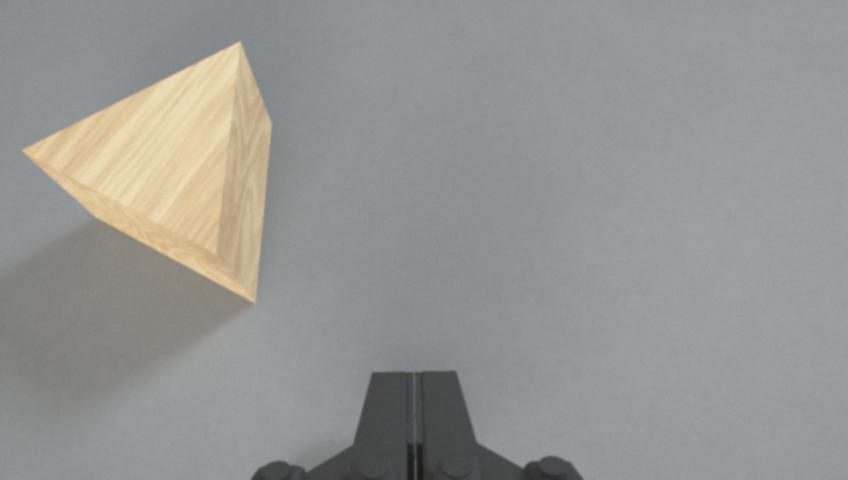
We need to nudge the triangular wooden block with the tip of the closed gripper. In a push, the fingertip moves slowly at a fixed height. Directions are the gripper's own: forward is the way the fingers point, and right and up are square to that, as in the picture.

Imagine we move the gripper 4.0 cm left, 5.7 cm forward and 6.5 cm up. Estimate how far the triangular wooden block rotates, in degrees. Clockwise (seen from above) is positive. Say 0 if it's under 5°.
-19
